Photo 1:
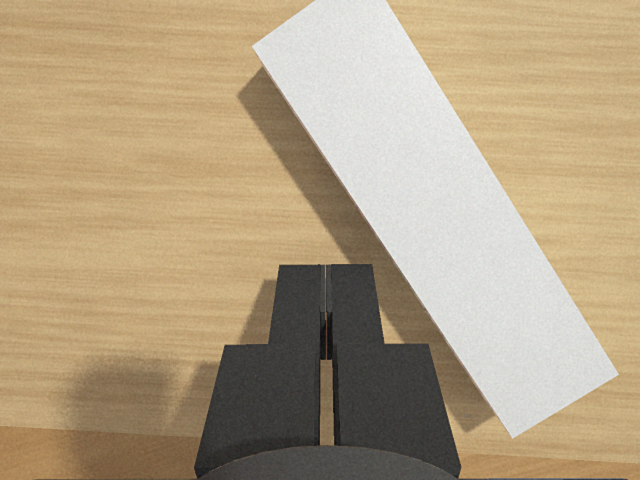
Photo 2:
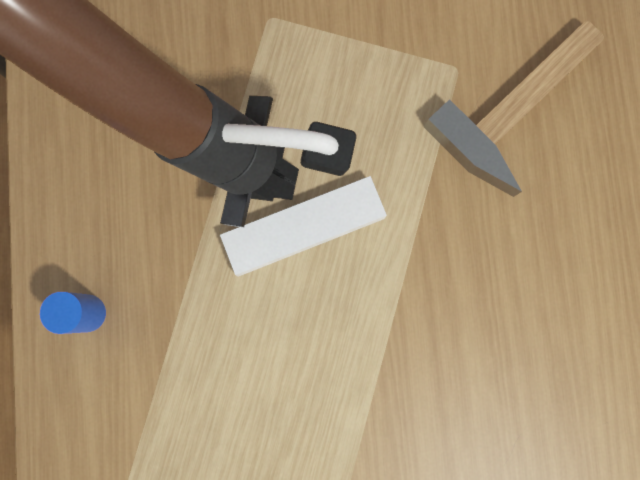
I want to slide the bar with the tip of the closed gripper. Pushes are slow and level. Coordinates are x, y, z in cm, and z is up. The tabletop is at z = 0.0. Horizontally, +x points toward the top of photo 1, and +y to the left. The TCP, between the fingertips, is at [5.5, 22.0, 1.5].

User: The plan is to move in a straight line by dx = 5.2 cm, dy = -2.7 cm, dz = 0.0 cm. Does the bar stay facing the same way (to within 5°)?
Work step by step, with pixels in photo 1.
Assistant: The push goes from [325, 288] to [405, 137].
In photo 1, it goes mostly up.
The center of mass is at [434, 214].
The push's line passes left of the center of mass.
Pushing up, left of the center of mass, turns it clockwise.
Answer: No.
